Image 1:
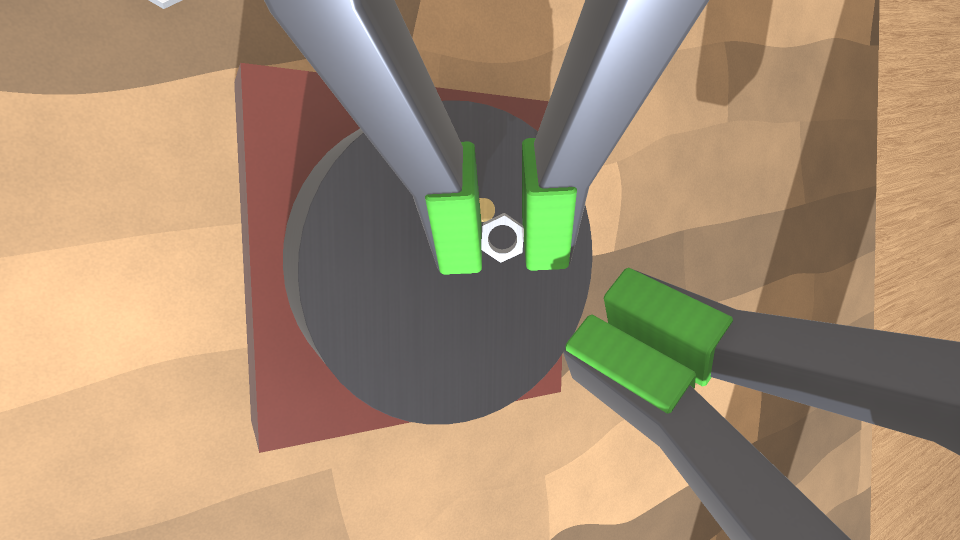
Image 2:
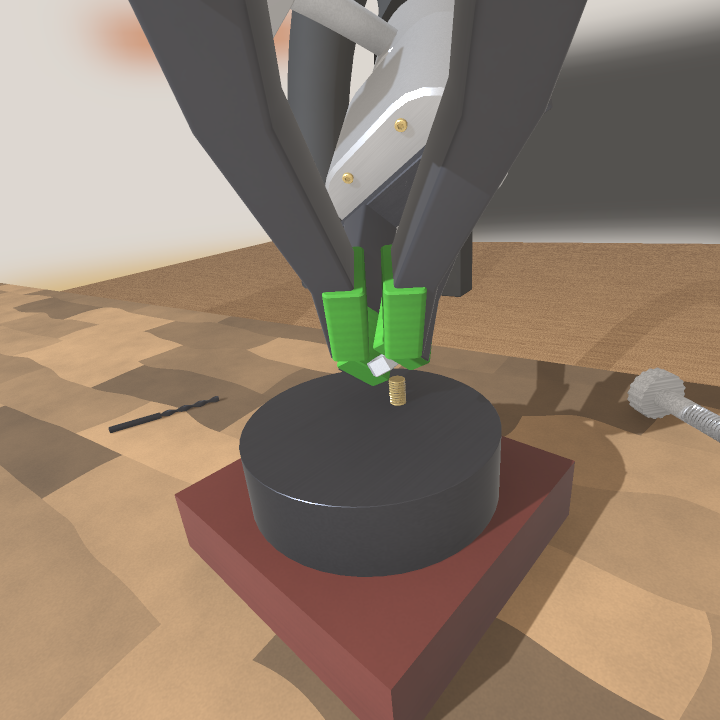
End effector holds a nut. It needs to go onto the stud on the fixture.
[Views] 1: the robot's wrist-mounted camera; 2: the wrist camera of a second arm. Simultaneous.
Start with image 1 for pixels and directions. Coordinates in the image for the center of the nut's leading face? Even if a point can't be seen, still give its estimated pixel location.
(502, 235)

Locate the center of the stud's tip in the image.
(485, 210)

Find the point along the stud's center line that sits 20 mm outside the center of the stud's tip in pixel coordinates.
(530, 211)

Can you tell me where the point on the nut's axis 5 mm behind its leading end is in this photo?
(502, 239)

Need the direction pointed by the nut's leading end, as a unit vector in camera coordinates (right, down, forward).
[0.03, -0.24, 0.97]

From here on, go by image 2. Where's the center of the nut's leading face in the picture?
(387, 369)

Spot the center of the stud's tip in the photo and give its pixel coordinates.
(396, 378)

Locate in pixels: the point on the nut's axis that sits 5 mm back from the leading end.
(380, 356)

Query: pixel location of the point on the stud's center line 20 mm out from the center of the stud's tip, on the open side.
(393, 325)

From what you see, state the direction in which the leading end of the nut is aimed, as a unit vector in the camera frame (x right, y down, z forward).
[0.51, 0.86, 0.07]

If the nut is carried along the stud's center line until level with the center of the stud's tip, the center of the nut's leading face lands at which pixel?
(388, 386)

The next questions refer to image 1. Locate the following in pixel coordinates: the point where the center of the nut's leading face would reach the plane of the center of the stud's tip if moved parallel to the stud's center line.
(489, 234)

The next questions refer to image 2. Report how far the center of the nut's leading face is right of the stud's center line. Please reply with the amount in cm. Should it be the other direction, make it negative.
-0.29

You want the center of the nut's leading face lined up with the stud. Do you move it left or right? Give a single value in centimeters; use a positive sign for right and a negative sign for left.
0.29

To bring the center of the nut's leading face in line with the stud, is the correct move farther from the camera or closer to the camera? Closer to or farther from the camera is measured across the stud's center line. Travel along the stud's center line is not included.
Farther

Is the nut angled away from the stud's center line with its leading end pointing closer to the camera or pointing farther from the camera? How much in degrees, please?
Closer, 16°

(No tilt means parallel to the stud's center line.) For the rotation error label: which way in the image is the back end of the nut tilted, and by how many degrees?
Left, 27°

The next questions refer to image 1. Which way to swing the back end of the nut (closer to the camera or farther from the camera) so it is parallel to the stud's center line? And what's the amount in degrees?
Farther, 30°

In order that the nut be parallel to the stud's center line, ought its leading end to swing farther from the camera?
No

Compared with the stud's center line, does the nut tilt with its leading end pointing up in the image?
Yes

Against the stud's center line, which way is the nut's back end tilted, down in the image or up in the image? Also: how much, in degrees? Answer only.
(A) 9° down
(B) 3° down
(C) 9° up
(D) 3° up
A
